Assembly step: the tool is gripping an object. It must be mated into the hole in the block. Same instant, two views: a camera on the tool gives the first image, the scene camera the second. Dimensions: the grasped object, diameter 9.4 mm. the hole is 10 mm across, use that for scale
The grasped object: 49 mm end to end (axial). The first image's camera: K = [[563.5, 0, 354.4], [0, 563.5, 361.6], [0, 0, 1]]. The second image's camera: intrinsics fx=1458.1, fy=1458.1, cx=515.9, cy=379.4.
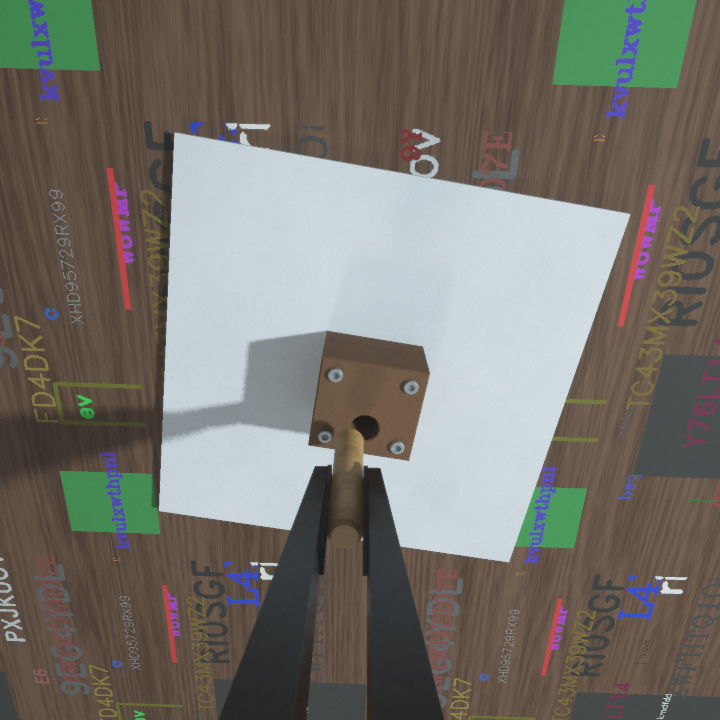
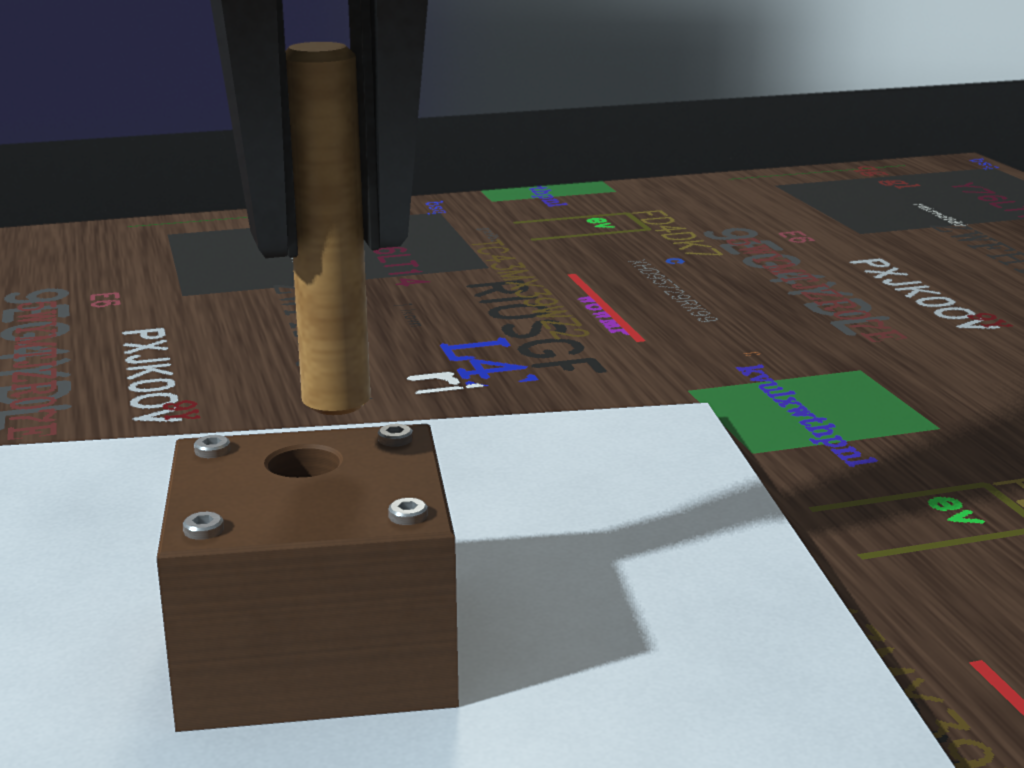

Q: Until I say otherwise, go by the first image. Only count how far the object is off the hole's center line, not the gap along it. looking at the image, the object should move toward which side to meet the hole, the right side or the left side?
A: the right side

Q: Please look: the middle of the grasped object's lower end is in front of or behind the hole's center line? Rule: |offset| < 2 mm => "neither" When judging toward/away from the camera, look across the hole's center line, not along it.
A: neither

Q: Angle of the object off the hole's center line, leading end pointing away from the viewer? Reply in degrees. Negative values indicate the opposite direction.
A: 0.0

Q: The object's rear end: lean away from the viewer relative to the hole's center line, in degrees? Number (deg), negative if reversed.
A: 0.0
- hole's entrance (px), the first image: [364, 428]
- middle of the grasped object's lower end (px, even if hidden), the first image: [349, 439]
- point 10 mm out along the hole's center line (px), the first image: [364, 443]
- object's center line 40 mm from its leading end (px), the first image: [345, 514]
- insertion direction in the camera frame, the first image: [0.02, -0.38, 0.92]
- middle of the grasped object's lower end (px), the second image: [336, 404]
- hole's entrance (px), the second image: [303, 460]
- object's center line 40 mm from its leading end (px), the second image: [321, 116]
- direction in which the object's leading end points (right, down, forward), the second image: [0.00, 0.93, 0.38]
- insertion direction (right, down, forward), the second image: [0.00, 0.93, 0.38]
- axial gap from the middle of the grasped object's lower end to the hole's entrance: 0.0078 m
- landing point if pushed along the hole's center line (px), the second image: [339, 456]
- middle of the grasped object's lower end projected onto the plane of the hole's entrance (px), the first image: [350, 427]
